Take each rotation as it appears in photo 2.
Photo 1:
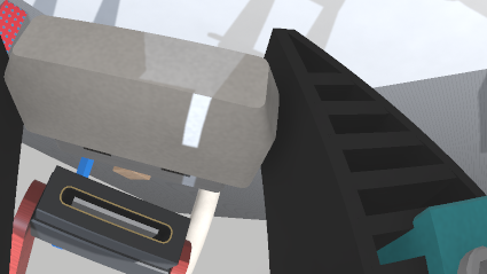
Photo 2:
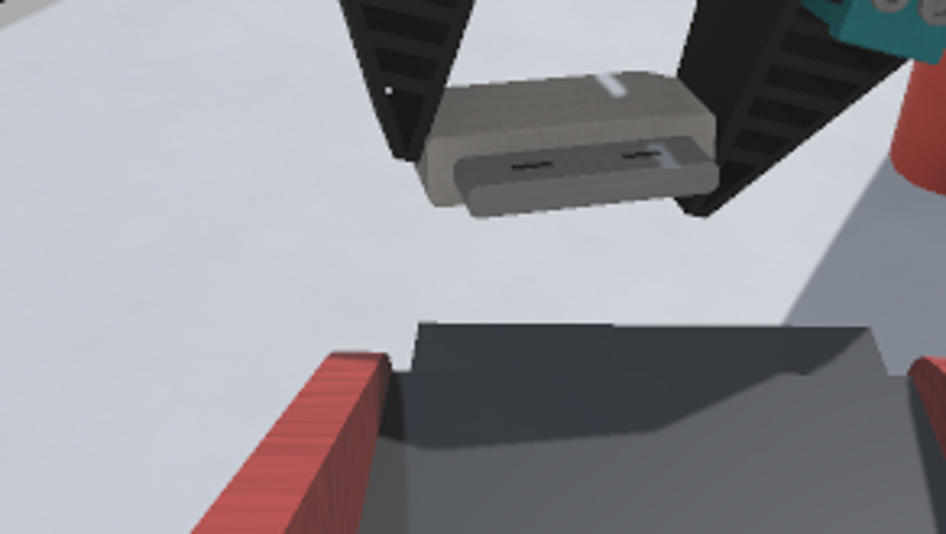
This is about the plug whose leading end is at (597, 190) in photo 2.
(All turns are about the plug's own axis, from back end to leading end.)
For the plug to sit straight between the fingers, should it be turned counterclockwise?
no
